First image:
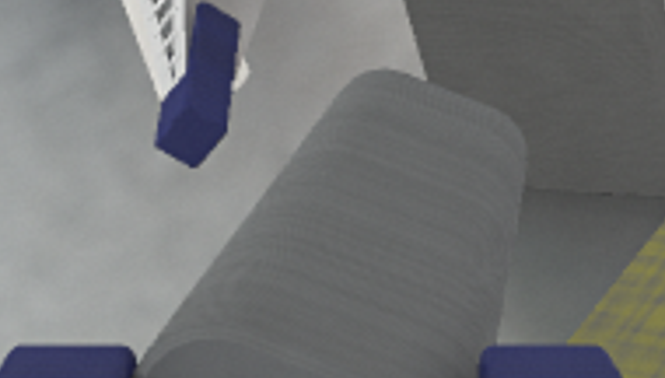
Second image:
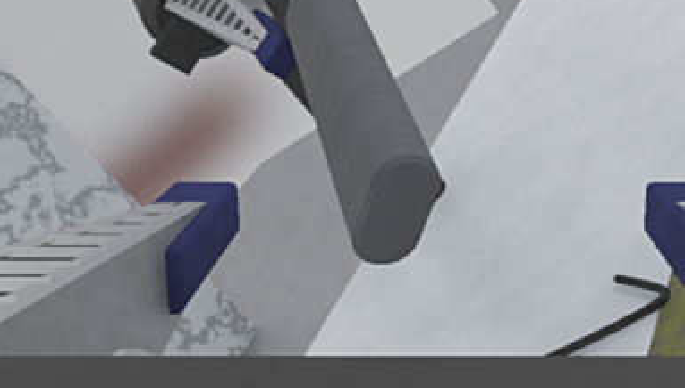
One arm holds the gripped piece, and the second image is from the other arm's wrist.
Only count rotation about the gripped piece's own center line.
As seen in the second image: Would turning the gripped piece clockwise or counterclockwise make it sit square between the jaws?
Clockwise
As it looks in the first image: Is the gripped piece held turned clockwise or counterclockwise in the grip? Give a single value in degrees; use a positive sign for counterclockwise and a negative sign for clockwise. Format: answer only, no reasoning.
-20
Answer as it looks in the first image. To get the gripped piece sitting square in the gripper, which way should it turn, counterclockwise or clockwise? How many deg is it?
Counterclockwise, 20°
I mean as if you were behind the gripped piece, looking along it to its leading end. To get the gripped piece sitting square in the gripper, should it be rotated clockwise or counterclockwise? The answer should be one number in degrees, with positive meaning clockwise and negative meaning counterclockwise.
-20
